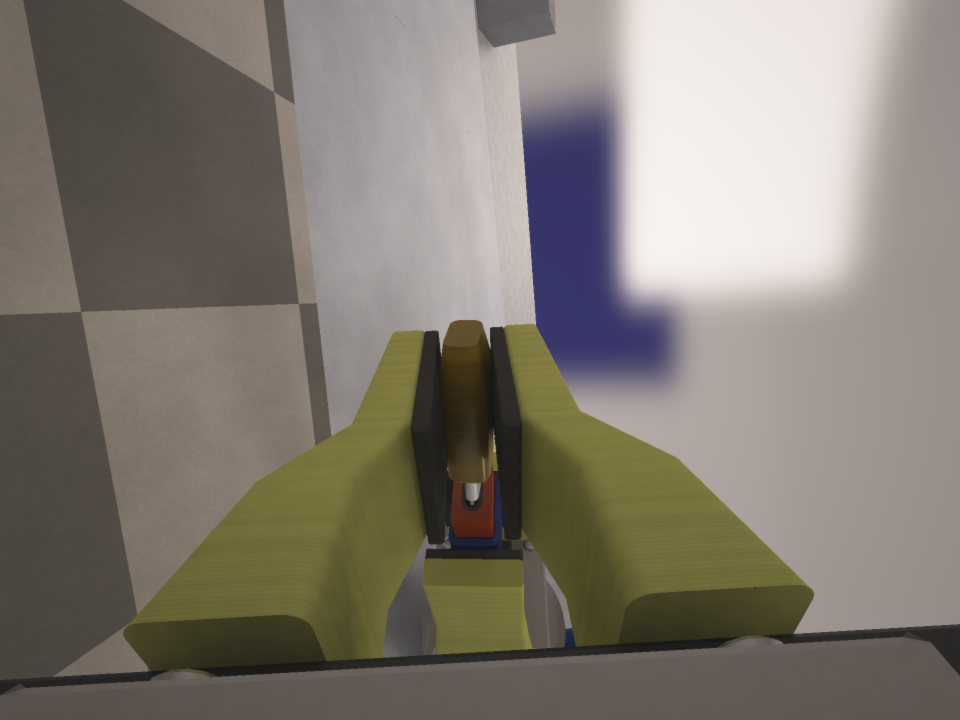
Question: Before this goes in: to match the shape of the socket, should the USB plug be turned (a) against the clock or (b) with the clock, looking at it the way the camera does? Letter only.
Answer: a
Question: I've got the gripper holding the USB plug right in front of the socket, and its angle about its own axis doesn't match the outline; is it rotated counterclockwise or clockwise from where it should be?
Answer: It's rotated 4° clockwise from where it should be.
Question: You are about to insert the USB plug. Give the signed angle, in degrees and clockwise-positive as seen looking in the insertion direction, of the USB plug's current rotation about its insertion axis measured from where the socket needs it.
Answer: +4°
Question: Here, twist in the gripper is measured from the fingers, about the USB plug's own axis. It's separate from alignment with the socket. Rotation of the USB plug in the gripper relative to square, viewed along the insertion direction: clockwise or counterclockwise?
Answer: Clockwise
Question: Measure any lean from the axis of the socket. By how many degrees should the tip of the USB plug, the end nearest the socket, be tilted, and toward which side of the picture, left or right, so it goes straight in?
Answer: 3° to the right
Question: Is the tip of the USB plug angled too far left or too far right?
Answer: Too far left
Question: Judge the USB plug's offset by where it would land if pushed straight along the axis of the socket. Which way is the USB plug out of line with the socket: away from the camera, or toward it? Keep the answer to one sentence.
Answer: It is out of line toward the camera.
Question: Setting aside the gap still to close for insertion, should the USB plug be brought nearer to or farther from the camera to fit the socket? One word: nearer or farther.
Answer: farther
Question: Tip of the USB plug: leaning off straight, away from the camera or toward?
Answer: Toward
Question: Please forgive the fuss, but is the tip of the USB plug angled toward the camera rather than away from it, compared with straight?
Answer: Yes
